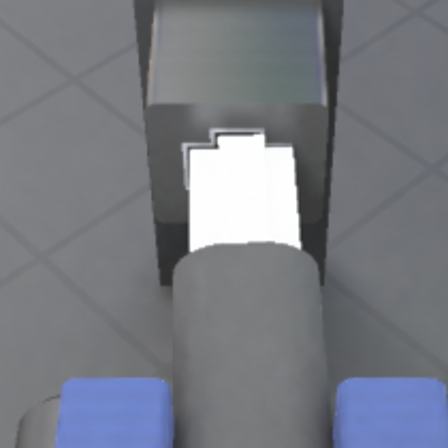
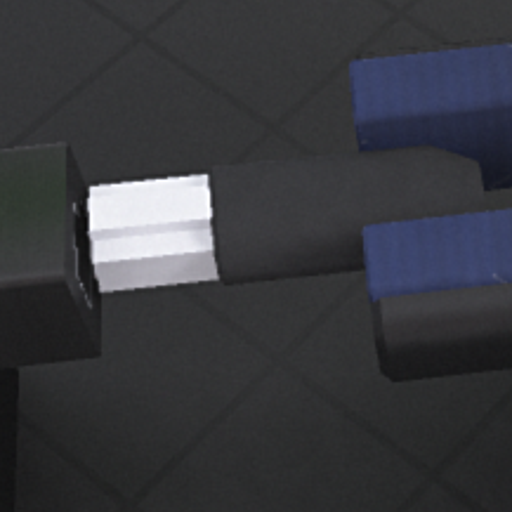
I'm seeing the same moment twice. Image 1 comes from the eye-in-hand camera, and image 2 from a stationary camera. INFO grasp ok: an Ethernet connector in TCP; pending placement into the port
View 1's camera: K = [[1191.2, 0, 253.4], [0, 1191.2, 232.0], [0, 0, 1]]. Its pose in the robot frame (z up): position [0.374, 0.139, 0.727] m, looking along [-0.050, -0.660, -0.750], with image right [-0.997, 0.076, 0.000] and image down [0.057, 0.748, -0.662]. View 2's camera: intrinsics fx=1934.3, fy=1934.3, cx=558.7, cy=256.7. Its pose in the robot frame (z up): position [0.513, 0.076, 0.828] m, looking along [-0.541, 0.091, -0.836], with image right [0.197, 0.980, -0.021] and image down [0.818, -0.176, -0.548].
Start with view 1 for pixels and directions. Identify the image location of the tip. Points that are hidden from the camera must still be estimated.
[241, 166]
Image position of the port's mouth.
[237, 166]
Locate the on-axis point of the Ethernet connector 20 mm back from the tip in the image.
[247, 308]
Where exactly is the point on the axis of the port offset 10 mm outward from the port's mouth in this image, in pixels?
[236, 229]
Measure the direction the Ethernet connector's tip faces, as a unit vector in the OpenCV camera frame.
[-0.04, -0.79, 0.61]
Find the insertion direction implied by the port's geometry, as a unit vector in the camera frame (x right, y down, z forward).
[0.00, -0.75, 0.66]
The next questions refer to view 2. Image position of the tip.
[94, 239]
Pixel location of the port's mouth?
[84, 250]
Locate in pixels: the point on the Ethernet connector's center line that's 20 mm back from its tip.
[254, 222]
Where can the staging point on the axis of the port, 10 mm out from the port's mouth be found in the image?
[163, 241]
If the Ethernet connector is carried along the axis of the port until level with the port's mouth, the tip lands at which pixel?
[81, 240]
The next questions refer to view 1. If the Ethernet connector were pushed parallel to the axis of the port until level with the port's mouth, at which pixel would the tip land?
[241, 157]
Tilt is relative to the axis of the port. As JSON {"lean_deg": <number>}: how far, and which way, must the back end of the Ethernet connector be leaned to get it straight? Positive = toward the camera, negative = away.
{"lean_deg": 3.6}
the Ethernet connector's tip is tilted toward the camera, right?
yes
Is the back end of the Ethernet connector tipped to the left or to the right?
right
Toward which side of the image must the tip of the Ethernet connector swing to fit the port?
Right
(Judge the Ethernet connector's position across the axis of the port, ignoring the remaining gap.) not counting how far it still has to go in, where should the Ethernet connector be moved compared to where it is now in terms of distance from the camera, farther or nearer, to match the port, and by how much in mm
farther, 1.6 mm
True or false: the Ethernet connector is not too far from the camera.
True
